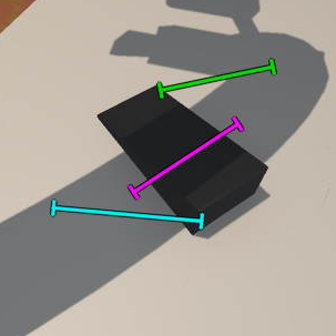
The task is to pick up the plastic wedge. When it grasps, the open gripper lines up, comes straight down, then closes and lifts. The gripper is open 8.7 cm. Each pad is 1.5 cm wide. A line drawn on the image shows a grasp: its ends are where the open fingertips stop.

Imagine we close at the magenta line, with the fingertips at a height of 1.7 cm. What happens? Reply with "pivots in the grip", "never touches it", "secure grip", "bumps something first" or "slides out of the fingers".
secure grip
